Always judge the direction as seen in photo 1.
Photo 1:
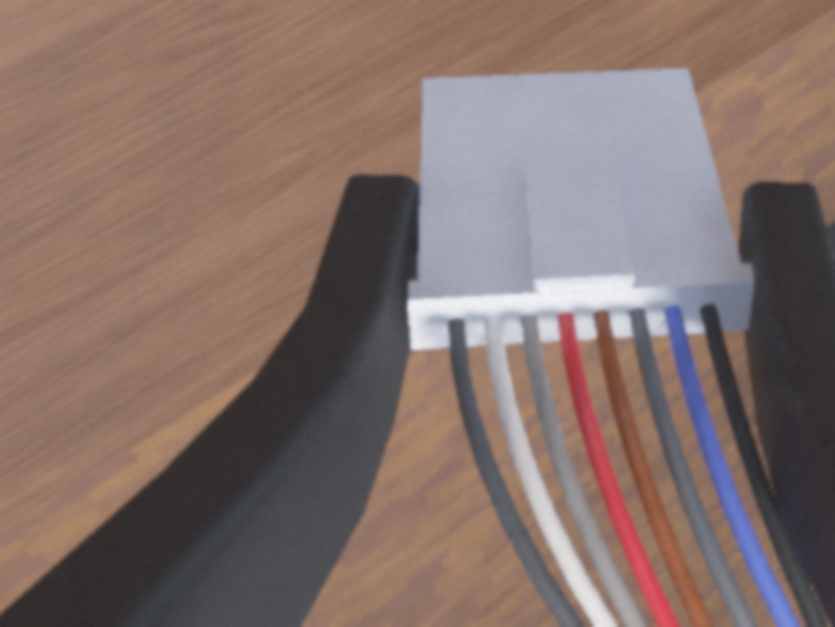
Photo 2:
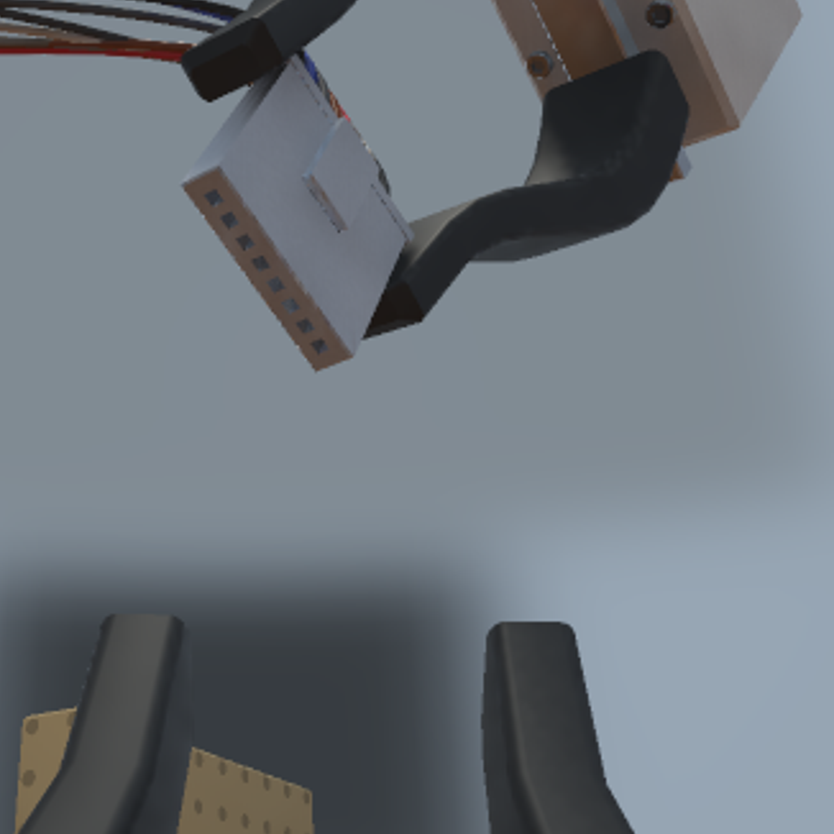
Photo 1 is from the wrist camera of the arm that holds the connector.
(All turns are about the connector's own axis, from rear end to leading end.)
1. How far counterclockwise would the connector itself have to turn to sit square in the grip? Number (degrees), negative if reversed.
2
